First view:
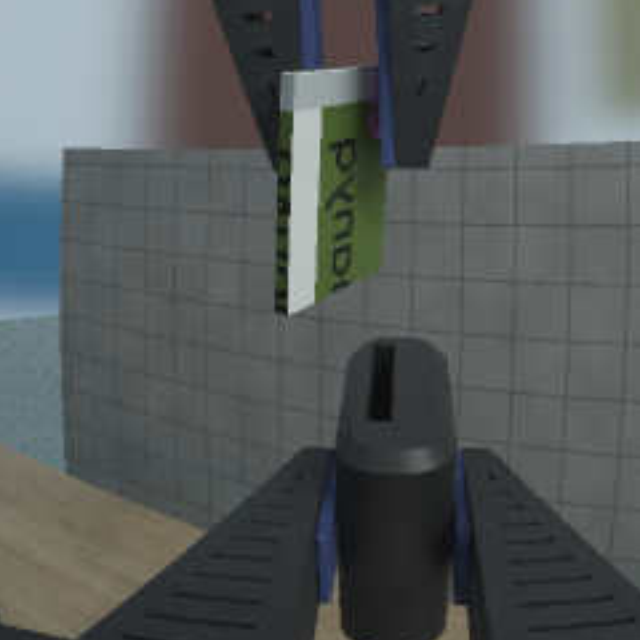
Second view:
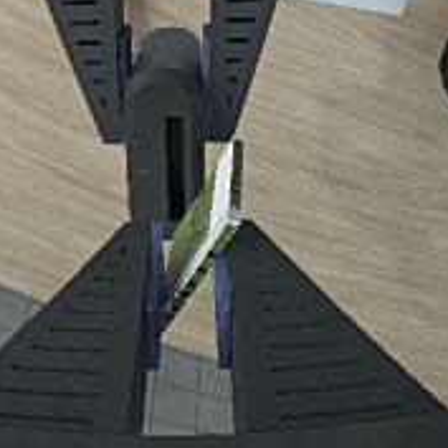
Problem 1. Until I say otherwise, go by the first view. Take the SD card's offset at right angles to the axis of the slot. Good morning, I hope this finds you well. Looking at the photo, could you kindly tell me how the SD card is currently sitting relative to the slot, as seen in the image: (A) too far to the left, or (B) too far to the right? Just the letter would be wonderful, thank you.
A
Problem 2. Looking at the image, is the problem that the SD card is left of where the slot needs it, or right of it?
It's left of it.
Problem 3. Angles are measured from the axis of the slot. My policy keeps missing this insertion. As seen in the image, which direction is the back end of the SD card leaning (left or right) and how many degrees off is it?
Right, 3.2 degrees
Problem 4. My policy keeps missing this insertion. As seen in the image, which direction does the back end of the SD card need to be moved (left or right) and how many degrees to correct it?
Left, 3.2 degrees
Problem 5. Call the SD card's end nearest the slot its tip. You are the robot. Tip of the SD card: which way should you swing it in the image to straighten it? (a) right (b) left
a
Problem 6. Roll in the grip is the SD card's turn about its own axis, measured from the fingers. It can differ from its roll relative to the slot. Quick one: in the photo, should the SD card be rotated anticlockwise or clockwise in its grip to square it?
It should be rotated anticlockwise in its grip.
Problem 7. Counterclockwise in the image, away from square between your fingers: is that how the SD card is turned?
No
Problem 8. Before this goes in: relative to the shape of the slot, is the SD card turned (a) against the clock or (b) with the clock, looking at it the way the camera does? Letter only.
b
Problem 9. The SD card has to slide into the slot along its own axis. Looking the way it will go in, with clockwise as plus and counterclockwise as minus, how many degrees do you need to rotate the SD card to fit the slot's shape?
-28.9°
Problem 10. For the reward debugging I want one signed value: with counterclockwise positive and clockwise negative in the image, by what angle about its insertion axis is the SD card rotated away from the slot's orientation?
-28.9°
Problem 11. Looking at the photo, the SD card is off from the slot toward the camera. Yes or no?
Yes
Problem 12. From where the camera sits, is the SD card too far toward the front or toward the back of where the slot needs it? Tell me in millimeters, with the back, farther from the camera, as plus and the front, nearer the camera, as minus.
-3.0 mm
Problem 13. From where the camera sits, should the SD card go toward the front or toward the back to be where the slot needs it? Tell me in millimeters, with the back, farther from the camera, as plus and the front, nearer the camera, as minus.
+3.0 mm
